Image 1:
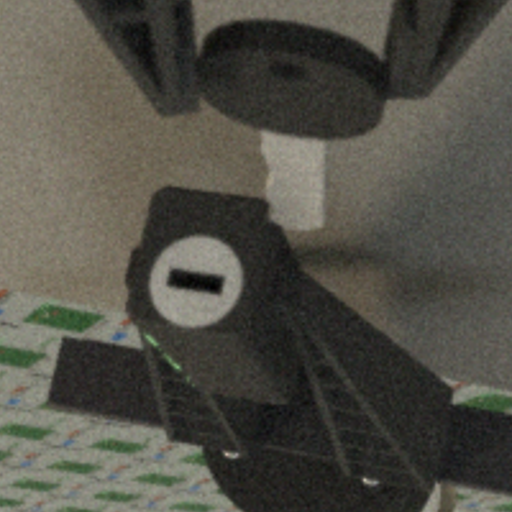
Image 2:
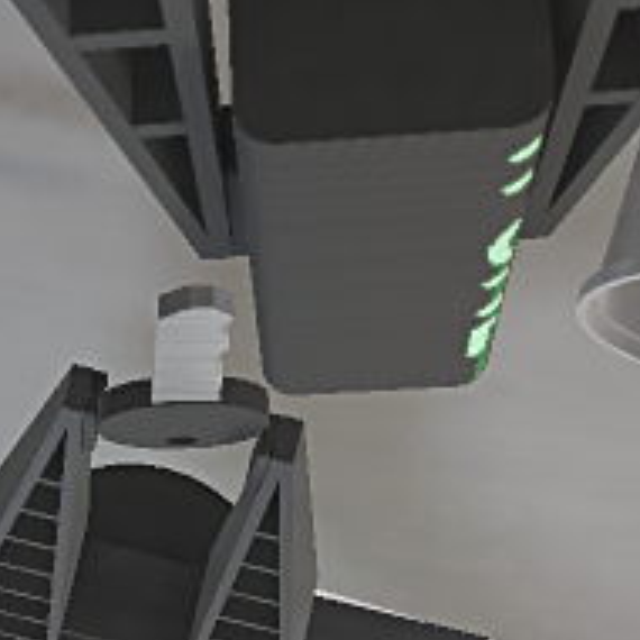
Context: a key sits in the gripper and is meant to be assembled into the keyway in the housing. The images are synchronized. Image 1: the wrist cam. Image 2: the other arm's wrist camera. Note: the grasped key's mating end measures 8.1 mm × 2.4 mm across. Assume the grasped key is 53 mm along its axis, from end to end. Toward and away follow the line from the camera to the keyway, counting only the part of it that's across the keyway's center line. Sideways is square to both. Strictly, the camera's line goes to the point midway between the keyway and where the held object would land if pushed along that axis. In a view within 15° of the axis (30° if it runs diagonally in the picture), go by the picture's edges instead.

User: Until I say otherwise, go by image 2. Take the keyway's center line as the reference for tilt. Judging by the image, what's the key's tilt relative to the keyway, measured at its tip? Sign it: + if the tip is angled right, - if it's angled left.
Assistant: 7°

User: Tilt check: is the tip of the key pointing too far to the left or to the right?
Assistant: right

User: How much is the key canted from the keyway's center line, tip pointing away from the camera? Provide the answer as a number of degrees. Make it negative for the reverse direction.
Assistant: -3

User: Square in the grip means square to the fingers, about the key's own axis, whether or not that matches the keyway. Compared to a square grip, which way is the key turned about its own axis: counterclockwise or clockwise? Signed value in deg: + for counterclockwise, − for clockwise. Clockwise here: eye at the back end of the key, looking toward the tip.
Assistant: -15

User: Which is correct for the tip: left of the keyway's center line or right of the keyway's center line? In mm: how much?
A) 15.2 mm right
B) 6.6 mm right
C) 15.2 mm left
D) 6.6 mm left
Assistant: C

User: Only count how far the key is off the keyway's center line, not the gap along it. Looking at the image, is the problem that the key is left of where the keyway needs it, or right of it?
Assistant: It's left of it.

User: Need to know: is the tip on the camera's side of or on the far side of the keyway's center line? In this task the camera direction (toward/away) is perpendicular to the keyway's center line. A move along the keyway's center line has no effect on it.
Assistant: Far side

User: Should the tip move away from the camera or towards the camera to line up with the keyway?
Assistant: Towards
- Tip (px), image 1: [295, 221]
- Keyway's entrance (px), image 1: [195, 281]
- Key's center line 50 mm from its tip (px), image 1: [290, 51]
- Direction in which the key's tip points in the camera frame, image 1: [0.15, 0.20, 0.97]
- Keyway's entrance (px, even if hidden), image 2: [367, 310]
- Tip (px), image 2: [200, 296]
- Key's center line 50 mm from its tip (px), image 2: [180, 429]
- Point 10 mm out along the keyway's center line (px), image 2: [365, 348]
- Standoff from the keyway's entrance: 13.0 mm
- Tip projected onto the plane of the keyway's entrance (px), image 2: [190, 243]
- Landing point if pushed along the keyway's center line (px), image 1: [307, 249]

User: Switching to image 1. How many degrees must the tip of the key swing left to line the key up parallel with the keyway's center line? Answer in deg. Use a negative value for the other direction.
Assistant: -7

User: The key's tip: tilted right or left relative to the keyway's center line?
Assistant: Left

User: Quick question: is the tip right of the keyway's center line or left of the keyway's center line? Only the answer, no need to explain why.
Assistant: Right
